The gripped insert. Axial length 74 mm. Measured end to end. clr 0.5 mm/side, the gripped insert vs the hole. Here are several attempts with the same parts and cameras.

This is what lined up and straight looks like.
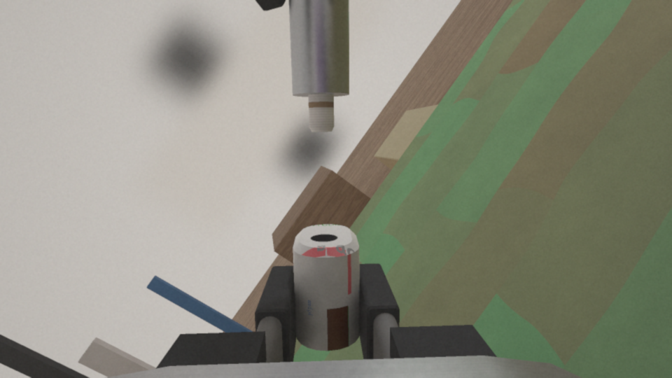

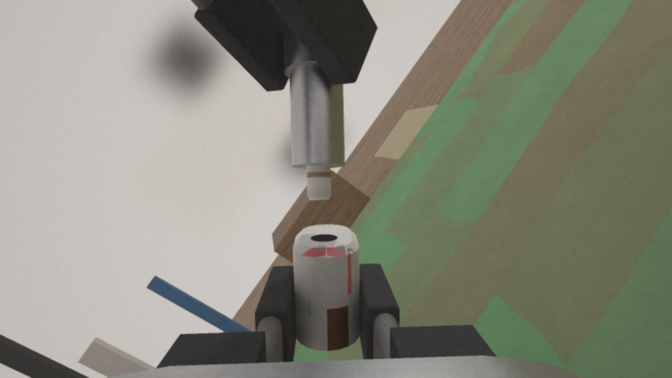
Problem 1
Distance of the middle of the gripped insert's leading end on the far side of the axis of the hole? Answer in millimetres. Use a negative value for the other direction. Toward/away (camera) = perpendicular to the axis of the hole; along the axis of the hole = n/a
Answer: 2.5
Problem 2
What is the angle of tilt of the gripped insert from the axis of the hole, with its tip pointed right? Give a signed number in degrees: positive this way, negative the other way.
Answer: 0
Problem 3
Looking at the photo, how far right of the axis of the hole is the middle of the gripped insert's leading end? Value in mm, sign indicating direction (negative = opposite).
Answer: -1.0
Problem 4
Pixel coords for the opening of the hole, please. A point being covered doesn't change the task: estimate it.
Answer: [324, 237]
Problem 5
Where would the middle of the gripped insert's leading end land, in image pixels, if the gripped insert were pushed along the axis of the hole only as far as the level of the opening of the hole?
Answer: [320, 235]

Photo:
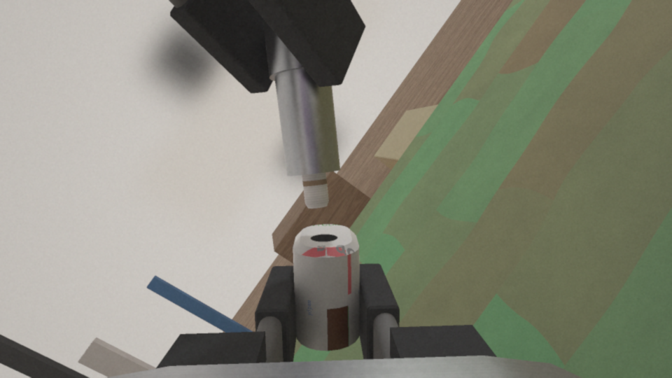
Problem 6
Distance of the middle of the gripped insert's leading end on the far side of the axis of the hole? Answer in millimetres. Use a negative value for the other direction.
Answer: 1.8
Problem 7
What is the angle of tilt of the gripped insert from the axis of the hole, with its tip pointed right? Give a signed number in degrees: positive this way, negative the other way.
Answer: 5
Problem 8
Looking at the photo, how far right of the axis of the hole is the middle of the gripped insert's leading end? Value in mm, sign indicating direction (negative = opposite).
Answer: -1.6
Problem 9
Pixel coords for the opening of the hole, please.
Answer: [324, 237]
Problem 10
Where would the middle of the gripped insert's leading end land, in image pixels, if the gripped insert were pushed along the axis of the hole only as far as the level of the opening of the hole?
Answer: [318, 236]

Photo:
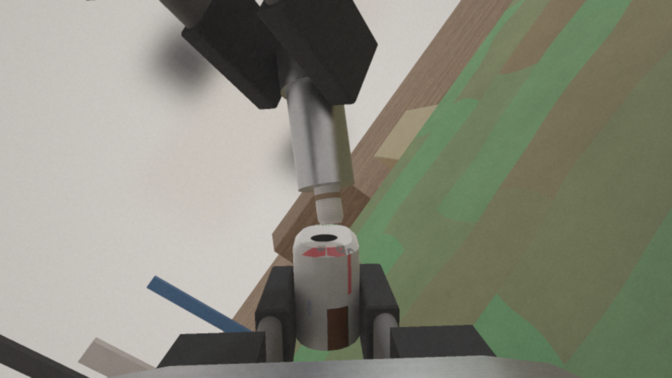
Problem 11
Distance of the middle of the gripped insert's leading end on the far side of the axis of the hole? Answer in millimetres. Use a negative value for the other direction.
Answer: -6.9
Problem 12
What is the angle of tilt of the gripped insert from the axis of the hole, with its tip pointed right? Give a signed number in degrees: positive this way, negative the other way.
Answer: 6
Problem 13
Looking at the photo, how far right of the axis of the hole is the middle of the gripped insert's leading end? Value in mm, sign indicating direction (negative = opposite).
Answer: 1.9
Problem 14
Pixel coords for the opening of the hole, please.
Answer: [324, 237]
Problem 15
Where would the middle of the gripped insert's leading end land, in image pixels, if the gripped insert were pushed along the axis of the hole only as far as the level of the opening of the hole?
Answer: [331, 245]

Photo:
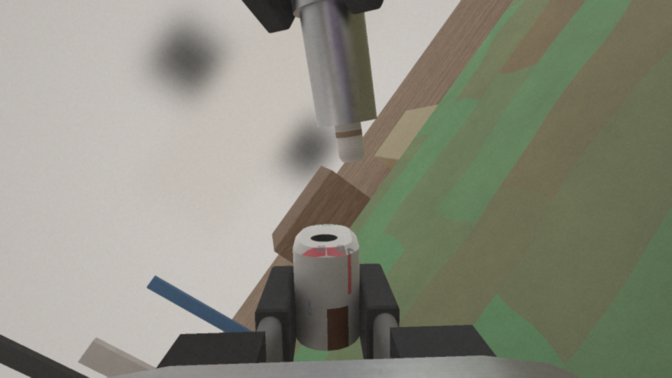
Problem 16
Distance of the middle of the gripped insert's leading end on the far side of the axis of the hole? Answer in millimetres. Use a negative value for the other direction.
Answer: -5.6
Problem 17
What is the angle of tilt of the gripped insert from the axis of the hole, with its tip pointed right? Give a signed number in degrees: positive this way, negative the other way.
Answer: 8
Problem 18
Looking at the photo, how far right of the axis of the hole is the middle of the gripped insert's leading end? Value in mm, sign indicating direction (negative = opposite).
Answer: 7.6
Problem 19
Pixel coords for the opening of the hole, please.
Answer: [324, 237]
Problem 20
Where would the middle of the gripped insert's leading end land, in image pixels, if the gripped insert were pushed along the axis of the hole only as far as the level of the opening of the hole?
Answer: [353, 243]

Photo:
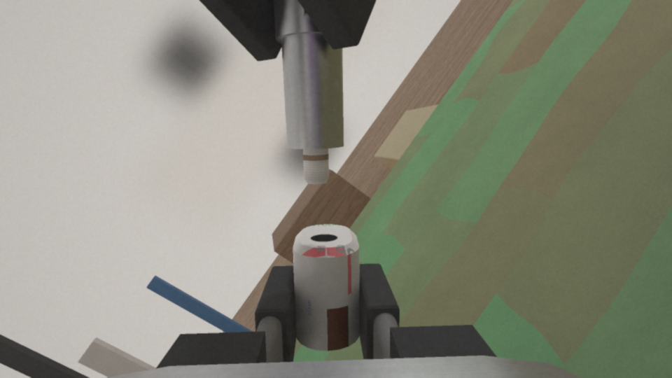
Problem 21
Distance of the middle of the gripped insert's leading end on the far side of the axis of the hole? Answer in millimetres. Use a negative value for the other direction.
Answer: -1.6
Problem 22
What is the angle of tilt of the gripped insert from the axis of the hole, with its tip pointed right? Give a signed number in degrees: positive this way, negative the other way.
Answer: 1
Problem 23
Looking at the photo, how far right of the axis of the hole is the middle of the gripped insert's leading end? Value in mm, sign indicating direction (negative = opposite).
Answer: -1.6
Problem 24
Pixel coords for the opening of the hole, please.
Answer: [324, 237]
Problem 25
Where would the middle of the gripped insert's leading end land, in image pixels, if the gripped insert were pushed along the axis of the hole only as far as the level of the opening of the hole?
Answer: [318, 239]

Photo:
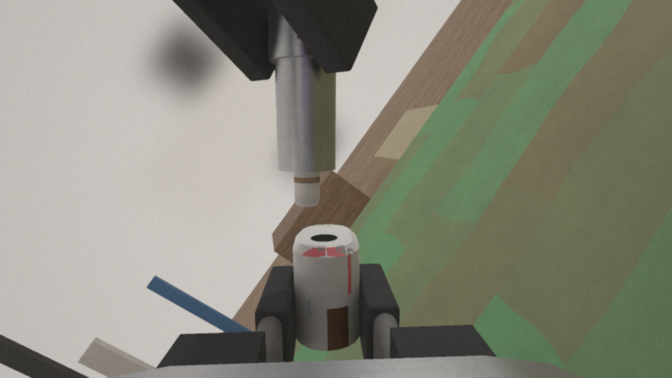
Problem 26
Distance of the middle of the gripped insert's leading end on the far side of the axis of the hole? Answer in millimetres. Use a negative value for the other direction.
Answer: -3.6
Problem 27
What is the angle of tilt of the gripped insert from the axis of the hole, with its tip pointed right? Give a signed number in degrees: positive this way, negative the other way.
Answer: -1
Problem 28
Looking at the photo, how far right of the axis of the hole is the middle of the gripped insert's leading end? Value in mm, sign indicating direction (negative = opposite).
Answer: -4.2
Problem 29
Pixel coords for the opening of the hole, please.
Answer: [324, 237]
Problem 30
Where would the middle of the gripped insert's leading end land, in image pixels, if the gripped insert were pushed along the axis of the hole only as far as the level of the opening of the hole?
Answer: [308, 242]

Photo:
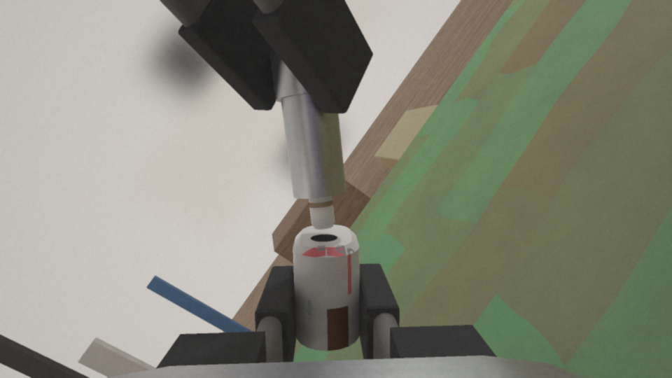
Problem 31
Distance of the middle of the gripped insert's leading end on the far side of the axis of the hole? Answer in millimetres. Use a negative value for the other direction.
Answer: 2.2
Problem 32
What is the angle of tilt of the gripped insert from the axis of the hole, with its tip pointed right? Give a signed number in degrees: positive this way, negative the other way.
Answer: 5
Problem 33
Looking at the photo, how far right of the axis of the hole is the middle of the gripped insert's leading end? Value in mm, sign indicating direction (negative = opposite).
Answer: 0.0
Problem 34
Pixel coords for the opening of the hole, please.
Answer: [324, 237]
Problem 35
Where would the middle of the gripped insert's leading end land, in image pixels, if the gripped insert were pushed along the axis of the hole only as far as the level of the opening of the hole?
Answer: [323, 235]
